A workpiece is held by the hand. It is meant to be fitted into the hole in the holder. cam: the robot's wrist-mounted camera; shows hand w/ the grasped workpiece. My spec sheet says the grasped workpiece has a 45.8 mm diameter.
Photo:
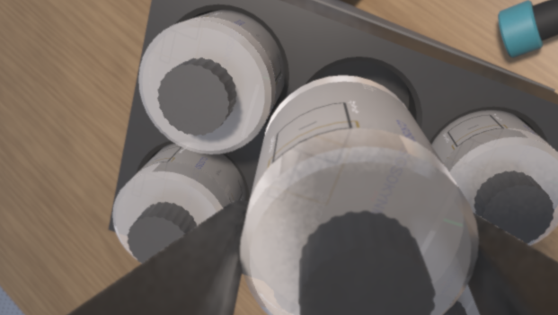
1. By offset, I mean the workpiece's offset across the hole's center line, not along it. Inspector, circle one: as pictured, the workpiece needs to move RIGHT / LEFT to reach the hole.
Right
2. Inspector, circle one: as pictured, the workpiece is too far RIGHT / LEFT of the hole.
Left
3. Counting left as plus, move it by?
-6 mm
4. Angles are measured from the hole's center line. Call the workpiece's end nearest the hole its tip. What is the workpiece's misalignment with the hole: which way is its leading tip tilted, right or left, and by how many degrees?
Left, 4.2 degrees
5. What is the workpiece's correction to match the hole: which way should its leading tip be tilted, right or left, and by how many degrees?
Right, 4.2 degrees
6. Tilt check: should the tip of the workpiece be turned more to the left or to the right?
right
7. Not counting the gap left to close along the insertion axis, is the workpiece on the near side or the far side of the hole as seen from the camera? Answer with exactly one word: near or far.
near
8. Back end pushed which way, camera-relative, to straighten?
Toward the camera.
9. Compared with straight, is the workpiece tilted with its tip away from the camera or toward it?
It's tilted with its tip toward the camera.
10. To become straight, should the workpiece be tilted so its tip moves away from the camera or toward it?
It should be tilted so its tip moves away from the camera.
